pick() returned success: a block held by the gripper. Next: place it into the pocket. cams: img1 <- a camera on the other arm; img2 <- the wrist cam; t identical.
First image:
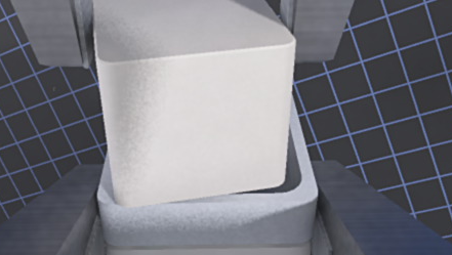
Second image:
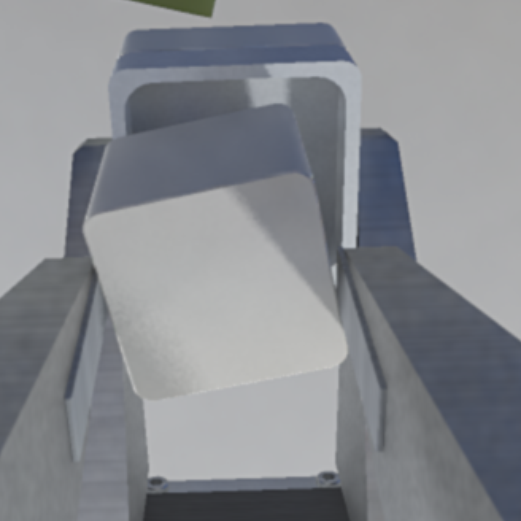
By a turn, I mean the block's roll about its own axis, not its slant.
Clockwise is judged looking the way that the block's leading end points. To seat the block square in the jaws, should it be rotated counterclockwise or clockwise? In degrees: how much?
Clockwise, 11 degrees

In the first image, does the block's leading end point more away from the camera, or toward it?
Away

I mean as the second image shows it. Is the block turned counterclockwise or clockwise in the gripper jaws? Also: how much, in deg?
Counterclockwise, 11 degrees

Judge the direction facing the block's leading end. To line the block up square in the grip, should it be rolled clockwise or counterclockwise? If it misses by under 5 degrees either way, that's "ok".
Counterclockwise
